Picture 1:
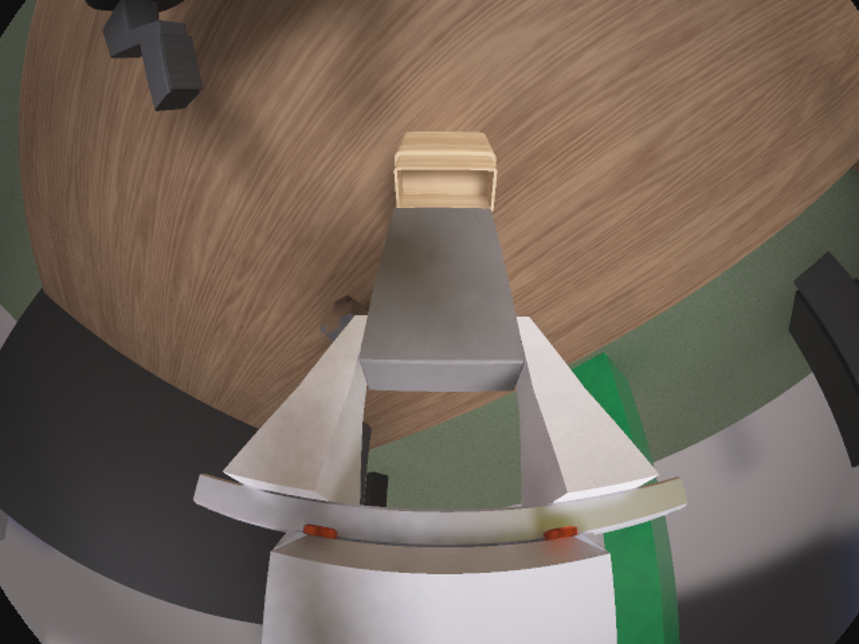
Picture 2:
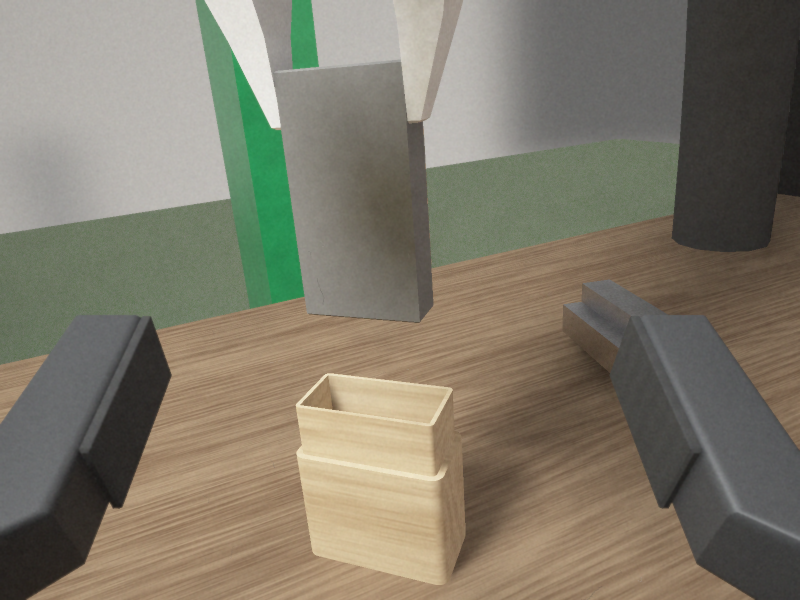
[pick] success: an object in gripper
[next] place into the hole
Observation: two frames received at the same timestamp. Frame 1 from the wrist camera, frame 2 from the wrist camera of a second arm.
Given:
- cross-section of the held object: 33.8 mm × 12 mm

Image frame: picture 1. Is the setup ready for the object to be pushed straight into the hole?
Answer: Yes. It's lined up and straight, so slide it straight in.
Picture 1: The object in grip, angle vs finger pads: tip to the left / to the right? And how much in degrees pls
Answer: 0°
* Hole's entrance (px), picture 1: [445, 189]
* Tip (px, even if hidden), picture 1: [442, 221]
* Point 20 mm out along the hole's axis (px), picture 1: [445, 211]
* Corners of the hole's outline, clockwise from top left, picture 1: [397, 170], [494, 171], [490, 209], [399, 209]
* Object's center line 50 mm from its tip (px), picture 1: [441, 326]
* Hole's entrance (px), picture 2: [374, 397]
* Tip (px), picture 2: [370, 311]
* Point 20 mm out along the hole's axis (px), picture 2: [368, 336]
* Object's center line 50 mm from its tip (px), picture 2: [351, 127]
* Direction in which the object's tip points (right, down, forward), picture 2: [0.08, 0.93, 0.36]
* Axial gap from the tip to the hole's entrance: 28.1 mm
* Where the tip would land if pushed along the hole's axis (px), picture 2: [378, 397]
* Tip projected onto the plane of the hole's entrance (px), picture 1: [442, 189]
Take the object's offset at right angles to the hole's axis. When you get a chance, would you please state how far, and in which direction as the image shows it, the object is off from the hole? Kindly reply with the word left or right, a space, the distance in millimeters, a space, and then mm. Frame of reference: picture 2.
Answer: right 1.3 mm
